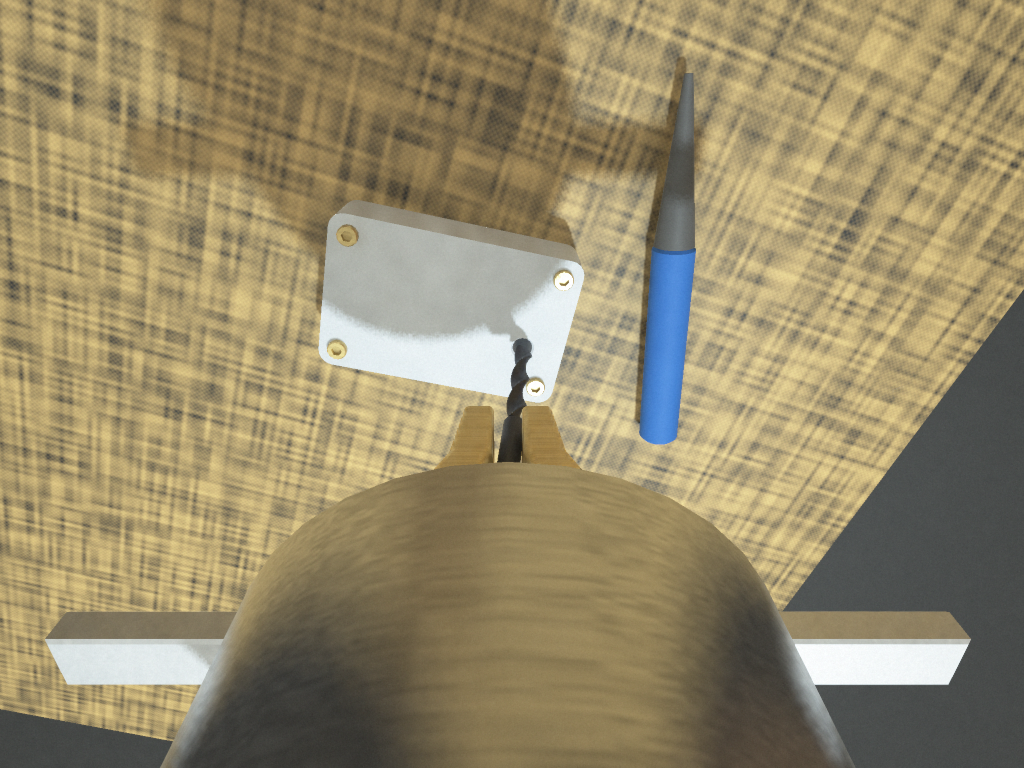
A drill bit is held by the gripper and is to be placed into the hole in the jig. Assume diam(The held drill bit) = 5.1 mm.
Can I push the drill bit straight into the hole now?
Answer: No. Swing the drill bit's rear end 5.2° to the right and 3.8° toward the viewer, pivoting on its leading end. Then push it straight in.

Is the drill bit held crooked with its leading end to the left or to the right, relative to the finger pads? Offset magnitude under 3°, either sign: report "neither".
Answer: right

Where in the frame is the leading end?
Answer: (524,350)

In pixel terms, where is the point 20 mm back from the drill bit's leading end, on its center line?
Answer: (519,387)

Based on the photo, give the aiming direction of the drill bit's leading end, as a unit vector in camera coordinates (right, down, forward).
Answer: [0.09, -0.53, 0.84]

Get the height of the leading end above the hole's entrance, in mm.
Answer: 3

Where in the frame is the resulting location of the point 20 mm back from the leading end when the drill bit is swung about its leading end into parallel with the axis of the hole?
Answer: (525,382)

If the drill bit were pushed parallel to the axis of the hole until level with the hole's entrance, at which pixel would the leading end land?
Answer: (523,346)
